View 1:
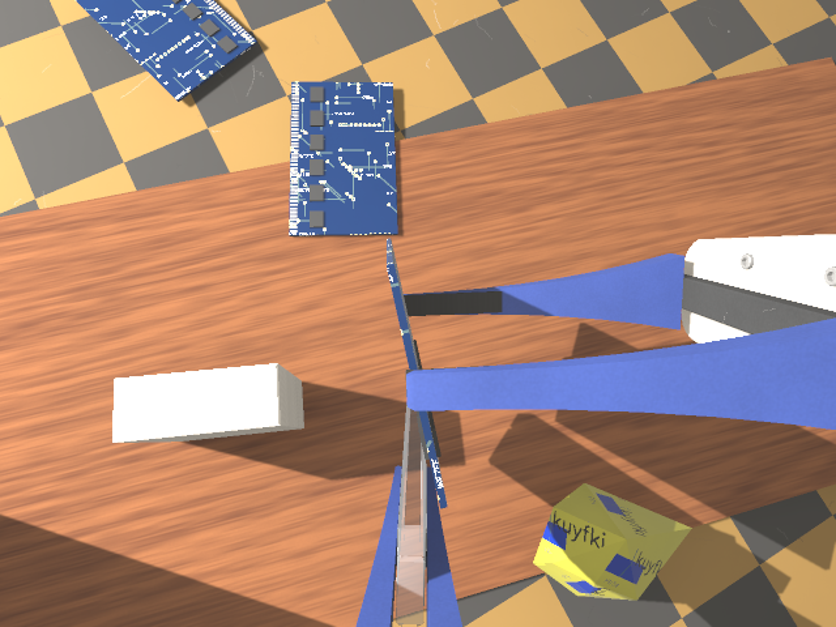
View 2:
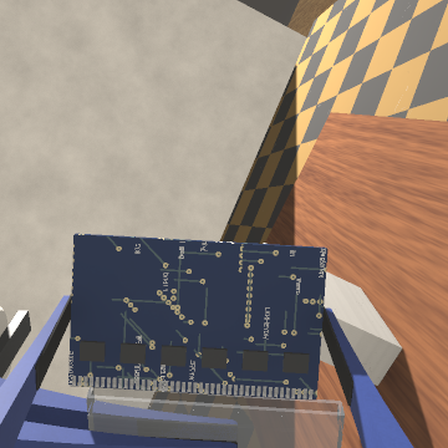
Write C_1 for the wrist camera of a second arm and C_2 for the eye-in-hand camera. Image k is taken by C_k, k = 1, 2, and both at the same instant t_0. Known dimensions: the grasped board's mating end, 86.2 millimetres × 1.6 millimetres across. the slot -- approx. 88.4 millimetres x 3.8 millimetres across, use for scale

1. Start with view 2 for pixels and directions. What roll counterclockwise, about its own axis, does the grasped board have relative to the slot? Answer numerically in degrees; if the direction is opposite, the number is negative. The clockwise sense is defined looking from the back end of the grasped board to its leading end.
4
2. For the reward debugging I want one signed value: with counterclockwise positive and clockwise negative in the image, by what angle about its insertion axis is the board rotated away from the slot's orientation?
4°
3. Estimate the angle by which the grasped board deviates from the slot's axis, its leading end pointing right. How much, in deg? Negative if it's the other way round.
-3
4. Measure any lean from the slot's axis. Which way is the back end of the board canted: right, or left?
It's canted right.
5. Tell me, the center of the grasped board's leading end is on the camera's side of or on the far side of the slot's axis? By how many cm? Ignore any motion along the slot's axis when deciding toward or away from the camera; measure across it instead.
0.34 cm to the camera's side
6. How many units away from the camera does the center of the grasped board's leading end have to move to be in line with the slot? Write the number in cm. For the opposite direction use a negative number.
0.34
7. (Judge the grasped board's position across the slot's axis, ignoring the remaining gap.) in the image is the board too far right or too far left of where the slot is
too far left
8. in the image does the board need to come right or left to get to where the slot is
right
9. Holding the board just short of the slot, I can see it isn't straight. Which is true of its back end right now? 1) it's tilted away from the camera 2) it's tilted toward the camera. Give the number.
1
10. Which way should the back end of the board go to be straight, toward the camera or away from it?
Toward the camera, by 13°.
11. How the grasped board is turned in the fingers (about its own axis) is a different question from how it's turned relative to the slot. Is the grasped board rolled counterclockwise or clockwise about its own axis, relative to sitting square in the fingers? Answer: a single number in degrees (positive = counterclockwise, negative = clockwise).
0
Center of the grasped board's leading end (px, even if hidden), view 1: (428, 427)
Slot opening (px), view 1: (415, 435)
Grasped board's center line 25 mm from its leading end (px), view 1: (411, 346)
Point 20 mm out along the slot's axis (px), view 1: (416, 374)
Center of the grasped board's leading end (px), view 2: (192, 392)
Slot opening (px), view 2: (213, 399)
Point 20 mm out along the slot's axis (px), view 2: (213, 352)
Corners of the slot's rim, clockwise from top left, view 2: (93, 387), (338, 403), (339, 412), (90, 395)
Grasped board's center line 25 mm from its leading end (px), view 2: (196, 322)
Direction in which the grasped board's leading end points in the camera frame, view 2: [-0.05, 1.00, 0.07]
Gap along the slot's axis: 0.63 cm
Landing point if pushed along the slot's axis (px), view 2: (192, 406)
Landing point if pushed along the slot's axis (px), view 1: (428, 447)
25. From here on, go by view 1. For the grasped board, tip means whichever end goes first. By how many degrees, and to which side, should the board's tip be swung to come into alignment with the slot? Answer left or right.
14 degrees, left
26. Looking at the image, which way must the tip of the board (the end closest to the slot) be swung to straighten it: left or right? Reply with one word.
left
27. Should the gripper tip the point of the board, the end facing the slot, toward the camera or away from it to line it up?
Away from it
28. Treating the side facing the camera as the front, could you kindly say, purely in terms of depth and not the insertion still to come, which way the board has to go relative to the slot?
Toward the back
